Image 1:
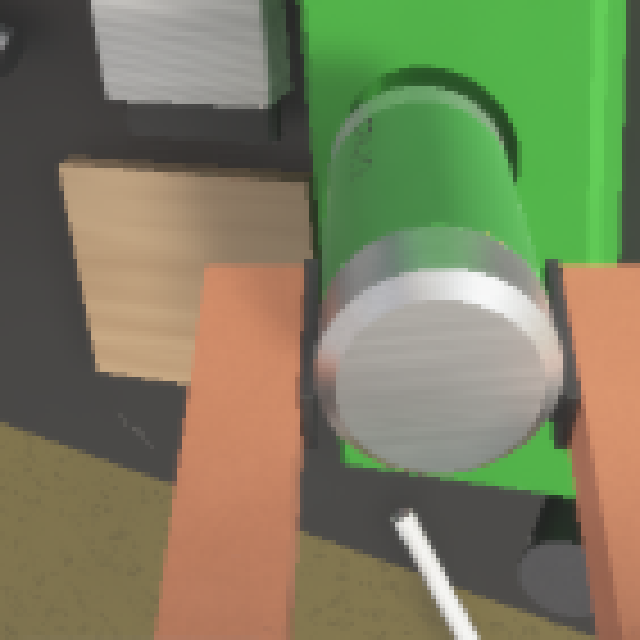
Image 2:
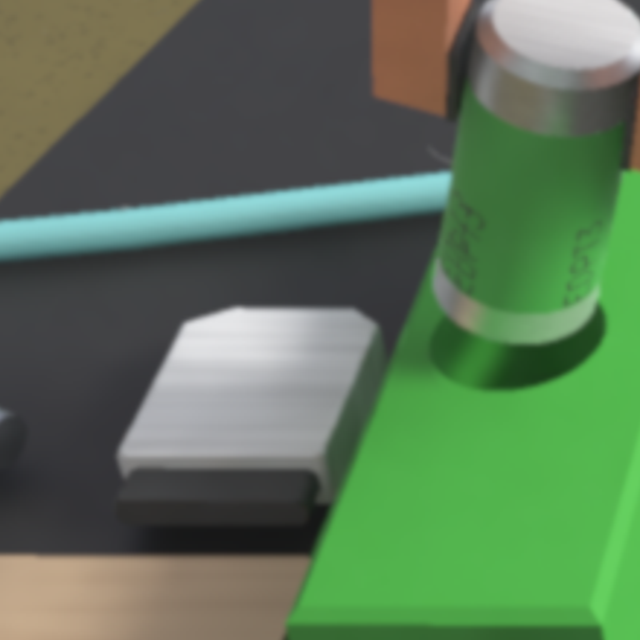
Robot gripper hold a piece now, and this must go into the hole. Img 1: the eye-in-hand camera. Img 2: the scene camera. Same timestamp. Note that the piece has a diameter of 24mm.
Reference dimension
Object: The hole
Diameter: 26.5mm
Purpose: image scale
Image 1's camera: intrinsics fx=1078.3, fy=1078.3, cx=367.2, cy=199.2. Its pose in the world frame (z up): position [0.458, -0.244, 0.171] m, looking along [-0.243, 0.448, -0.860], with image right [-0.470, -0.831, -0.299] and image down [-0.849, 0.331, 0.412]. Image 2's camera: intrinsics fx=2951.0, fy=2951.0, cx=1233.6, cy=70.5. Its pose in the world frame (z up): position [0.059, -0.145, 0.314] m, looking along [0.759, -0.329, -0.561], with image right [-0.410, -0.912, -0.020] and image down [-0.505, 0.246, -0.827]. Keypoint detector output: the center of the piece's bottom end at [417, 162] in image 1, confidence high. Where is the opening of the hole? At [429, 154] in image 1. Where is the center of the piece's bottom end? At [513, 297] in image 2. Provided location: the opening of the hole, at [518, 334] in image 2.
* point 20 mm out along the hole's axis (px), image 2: [497, 229]
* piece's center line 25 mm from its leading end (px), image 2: [537, 172]
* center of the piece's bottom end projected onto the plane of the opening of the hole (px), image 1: [428, 146]
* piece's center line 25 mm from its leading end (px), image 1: [426, 249]
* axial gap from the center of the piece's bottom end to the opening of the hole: 6.1 mm
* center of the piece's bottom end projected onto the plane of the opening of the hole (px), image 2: [520, 329]
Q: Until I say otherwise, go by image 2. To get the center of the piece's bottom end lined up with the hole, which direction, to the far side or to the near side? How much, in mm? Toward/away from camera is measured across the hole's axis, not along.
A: 1.2 mm to the near side
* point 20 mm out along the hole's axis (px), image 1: [389, 213]
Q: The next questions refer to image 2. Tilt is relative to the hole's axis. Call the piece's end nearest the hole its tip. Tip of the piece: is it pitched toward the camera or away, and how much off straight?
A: Away, 8°
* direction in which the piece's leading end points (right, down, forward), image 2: [-0.28, 0.77, 0.57]
